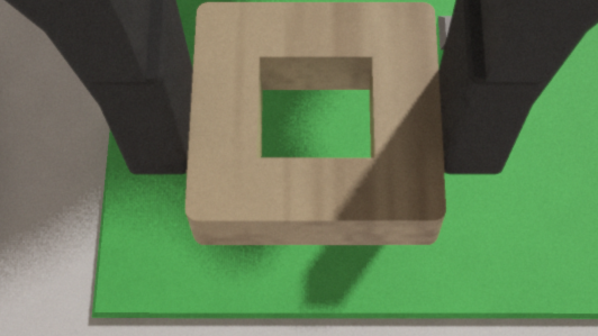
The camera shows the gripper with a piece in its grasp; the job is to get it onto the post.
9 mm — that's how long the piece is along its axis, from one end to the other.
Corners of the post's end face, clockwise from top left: (445, 17), (473, 17), (475, 41), (446, 41)
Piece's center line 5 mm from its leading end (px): (315, 120)
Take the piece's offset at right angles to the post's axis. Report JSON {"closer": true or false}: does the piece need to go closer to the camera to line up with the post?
{"closer": false}
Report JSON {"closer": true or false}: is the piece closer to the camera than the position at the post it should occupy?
{"closer": true}
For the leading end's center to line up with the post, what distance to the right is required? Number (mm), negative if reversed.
+20
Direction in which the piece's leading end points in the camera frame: [0.00, 0.38, 0.92]
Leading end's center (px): (315, 136)
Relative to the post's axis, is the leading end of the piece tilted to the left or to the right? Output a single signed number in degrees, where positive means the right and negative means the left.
0
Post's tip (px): (459, 29)
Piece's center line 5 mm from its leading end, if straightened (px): (315, 121)
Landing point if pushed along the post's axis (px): (315, 158)
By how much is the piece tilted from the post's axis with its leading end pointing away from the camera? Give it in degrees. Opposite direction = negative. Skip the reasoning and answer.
0
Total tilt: 0°
